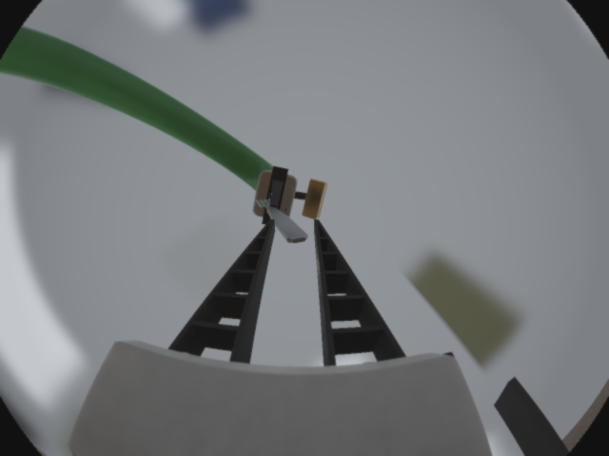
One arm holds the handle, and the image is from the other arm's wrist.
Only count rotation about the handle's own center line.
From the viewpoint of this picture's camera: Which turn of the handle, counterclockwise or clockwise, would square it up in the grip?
Clockwise
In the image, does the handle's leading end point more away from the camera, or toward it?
Toward
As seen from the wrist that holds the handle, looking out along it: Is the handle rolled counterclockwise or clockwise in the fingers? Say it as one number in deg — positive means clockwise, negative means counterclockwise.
15.7
